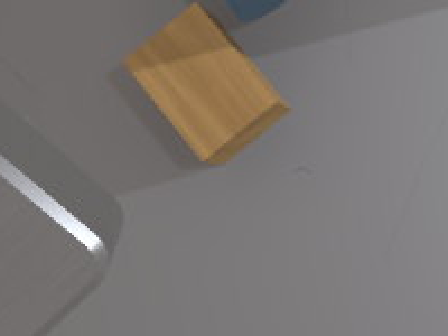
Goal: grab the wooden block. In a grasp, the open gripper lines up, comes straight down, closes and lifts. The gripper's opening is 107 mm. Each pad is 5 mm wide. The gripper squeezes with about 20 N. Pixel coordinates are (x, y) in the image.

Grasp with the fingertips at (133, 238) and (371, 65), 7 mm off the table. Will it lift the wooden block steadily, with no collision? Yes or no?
No
